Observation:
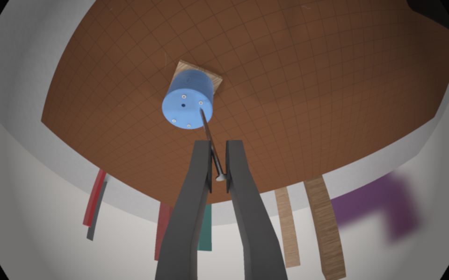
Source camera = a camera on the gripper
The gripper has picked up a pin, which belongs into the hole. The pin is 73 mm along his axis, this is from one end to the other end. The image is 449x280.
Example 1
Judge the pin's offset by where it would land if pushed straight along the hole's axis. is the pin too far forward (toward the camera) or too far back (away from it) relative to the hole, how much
too far forward, 9.6 mm
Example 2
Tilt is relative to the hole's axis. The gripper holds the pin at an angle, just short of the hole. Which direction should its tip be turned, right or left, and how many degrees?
Right, 15 degrees
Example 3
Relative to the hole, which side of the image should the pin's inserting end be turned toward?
Right
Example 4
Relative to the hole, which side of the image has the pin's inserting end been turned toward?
Left
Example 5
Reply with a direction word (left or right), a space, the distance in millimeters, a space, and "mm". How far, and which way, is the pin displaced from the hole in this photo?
right 16.5 mm
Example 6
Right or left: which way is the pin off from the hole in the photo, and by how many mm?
Right, 16.5 mm
